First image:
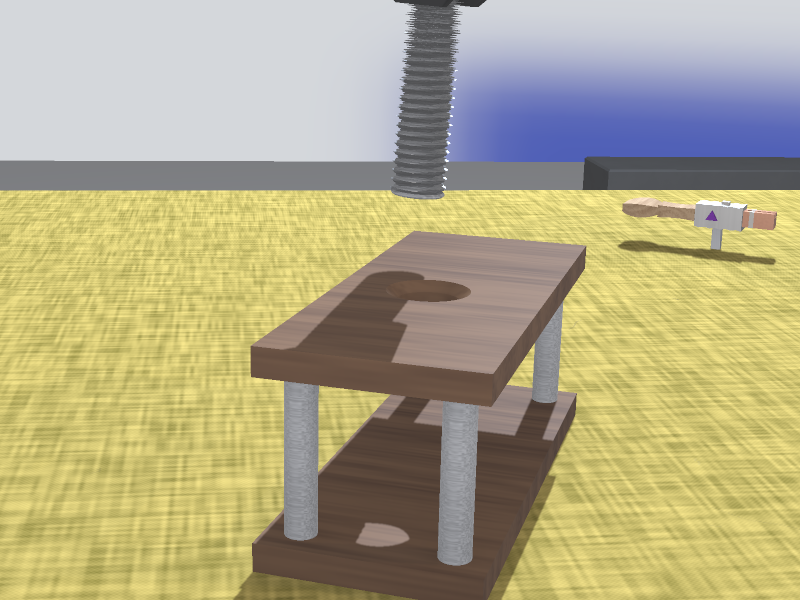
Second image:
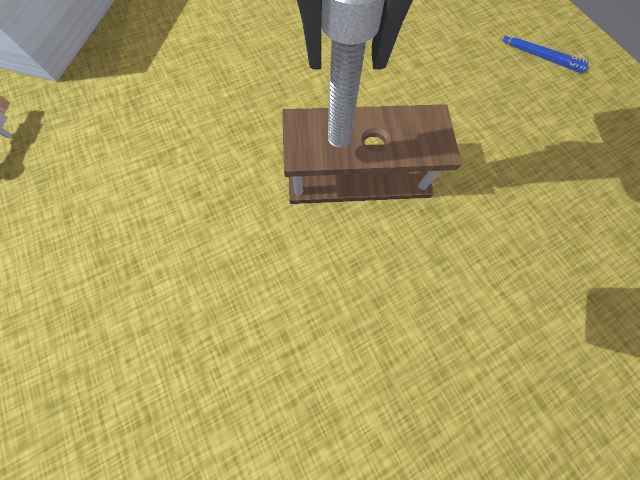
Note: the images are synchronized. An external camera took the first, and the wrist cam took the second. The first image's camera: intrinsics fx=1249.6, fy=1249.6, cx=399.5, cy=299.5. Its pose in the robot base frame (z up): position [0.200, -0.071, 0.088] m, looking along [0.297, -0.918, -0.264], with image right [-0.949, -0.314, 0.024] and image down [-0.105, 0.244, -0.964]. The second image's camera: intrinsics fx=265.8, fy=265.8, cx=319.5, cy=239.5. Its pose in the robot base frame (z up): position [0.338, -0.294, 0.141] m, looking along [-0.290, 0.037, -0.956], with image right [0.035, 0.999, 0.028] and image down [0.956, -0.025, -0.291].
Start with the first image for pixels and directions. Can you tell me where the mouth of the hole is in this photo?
(428, 290)

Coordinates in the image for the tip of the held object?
(417, 194)

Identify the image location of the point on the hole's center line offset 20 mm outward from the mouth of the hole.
(432, 170)

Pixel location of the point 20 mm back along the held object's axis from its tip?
(427, 81)

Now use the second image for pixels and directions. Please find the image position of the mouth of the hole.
(376, 139)

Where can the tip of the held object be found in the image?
(339, 138)

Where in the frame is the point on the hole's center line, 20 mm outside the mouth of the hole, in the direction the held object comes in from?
(387, 107)

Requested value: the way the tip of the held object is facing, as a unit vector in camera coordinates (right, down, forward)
[0.00, 0.35, 0.94]

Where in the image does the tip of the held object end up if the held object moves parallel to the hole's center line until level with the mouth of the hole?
(336, 155)

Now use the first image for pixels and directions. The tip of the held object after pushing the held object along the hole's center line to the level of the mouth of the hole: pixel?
(415, 260)

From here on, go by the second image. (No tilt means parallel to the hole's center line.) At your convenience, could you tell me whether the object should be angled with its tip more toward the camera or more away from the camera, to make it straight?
Away

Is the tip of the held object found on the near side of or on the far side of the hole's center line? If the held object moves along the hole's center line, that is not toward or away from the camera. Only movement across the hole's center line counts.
near side

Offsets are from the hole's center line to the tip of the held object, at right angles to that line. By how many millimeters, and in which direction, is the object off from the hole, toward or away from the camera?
13.5 mm toward the camera

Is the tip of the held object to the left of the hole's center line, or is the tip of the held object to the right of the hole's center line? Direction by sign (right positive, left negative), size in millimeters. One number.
-16.1

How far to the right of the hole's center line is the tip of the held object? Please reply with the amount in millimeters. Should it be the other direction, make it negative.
-16.1

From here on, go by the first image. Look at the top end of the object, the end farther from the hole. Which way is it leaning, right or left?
Right

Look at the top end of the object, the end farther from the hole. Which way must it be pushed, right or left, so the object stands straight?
Left

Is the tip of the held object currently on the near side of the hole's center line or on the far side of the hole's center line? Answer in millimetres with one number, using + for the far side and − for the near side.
20.9

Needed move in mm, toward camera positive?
20.9 mm
